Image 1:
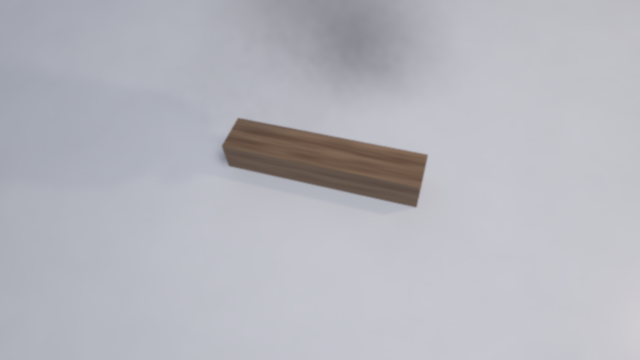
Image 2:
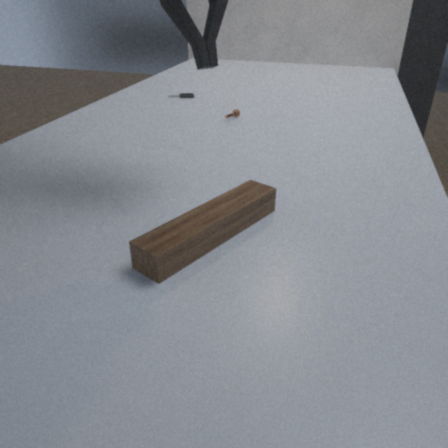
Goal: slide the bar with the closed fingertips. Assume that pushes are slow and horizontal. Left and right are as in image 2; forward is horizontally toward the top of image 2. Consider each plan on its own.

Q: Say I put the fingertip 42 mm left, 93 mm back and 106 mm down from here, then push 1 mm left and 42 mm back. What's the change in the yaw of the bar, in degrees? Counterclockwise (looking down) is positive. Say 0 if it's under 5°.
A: 11

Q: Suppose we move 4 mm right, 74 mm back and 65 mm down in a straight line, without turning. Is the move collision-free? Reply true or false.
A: true

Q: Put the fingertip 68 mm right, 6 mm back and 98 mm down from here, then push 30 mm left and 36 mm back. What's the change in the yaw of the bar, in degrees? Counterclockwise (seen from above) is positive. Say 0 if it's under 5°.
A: 0

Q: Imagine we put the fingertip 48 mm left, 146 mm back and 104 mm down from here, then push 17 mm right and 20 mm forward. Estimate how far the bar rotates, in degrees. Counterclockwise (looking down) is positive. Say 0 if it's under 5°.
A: 0

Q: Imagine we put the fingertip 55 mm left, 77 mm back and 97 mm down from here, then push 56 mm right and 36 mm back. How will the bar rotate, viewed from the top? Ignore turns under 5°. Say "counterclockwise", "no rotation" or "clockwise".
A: counterclockwise

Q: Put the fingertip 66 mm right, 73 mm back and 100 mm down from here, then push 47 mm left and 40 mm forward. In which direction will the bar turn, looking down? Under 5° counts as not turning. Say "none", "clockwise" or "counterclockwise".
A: counterclockwise

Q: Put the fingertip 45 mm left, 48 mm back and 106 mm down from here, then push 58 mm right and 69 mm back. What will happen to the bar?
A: It slides, and turns counterclockwise by about 35° (seen from above).

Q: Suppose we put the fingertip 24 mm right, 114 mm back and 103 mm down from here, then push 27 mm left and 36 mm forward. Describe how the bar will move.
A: It slides, and turns clockwise by about 15° (seen from above).

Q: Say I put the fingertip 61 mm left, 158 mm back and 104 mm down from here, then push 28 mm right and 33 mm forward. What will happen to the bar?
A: It slides along with almost no turn.

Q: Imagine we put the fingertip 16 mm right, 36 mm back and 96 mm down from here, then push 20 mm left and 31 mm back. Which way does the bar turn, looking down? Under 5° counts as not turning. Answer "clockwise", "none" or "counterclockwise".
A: none

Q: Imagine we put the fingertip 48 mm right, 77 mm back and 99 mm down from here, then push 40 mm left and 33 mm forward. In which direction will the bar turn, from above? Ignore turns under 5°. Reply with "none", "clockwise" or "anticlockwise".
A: anticlockwise

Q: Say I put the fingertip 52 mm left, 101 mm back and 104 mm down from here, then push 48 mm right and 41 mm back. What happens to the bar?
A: It slides, and turns counterclockwise by about 35° (seen from above).
